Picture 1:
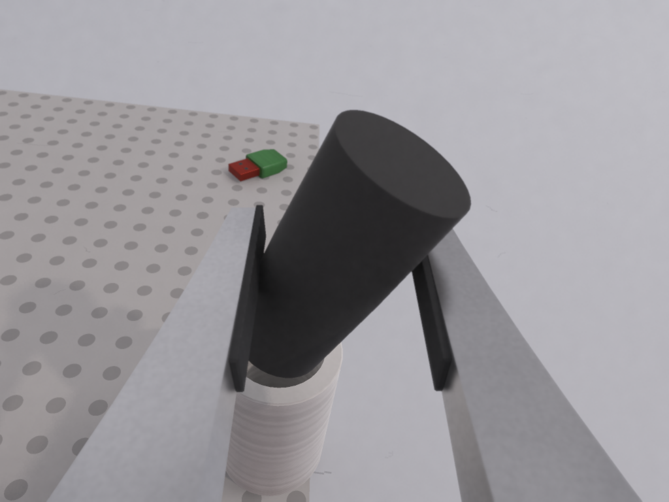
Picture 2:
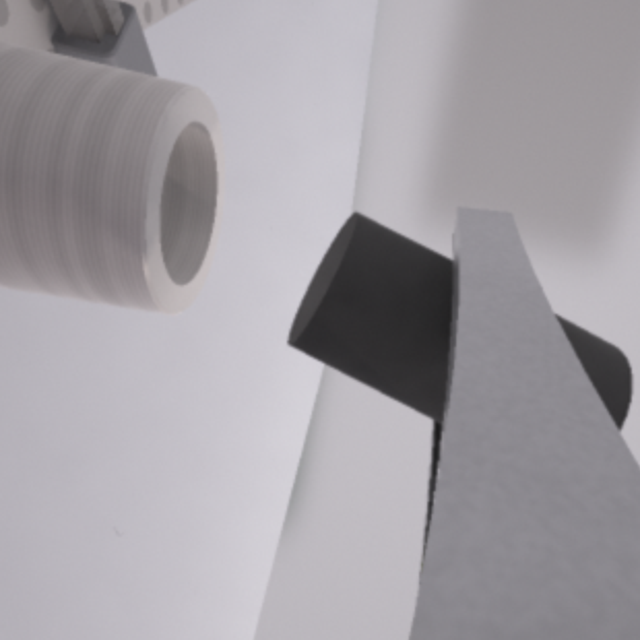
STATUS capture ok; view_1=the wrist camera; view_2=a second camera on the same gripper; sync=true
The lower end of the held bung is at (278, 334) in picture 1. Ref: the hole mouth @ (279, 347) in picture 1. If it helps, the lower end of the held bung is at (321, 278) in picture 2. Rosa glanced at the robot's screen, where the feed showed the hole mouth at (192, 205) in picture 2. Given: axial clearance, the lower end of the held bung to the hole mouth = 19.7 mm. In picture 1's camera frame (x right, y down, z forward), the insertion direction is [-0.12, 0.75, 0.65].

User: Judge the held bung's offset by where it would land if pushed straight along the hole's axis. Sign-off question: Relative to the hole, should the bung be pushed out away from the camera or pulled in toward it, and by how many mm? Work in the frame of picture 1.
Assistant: Out away from the camera, 11.7 mm
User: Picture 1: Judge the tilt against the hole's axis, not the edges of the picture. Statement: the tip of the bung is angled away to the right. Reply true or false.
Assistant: false
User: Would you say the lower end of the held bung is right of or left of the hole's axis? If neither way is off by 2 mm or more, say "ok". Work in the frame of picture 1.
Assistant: ok
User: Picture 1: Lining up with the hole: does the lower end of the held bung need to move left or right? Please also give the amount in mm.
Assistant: right, 0.5 mm
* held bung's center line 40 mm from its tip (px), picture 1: (388, 183)
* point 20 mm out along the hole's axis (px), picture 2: (337, 234)
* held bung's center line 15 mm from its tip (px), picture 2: (420, 328)
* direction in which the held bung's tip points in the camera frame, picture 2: [-0.82, -0.42, -0.39]
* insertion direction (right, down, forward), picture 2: [-0.97, -0.16, -0.17]
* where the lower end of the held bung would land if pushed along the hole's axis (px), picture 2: (159, 248)
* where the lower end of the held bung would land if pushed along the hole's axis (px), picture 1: (274, 389)
